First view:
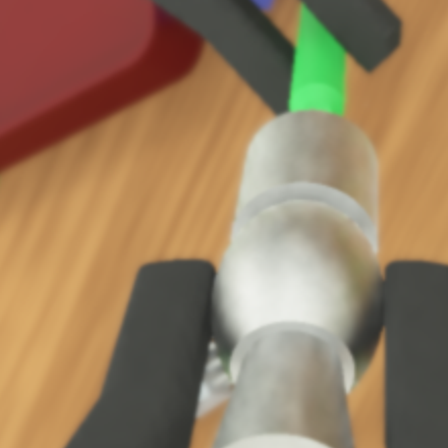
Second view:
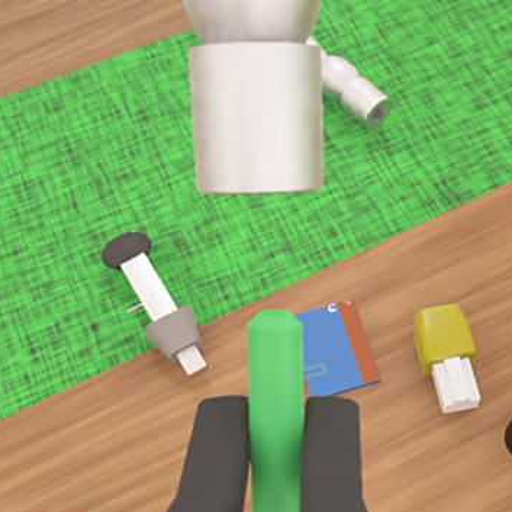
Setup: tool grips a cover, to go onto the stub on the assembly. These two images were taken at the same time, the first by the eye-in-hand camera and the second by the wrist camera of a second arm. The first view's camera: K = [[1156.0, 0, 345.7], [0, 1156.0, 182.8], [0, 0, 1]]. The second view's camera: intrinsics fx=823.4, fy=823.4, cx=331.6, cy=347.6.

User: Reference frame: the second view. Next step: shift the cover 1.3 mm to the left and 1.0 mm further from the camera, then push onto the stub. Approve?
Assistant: No. That move goes the wrong way. Move the cover 1.3 mm to the right and 1.0 mm further from the camera. Then slide it straight on.
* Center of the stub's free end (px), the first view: (316, 113)
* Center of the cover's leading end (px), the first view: (311, 166)
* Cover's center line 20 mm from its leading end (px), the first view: (300, 280)
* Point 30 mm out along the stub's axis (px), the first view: (304, 275)
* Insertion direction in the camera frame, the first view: [0.02, -0.55, 0.83]
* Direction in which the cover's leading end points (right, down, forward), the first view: [0.02, -0.52, 0.85]
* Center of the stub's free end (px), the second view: (274, 312)
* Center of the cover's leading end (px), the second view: (260, 189)
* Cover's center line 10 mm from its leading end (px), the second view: (256, 93)
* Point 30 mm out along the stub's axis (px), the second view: (269, 32)
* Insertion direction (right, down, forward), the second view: [0.00, 0.97, 0.23]
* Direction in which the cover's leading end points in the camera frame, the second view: [0.02, 0.97, 0.26]
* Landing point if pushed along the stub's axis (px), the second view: (263, 314)
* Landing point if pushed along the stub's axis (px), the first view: (316, 101)
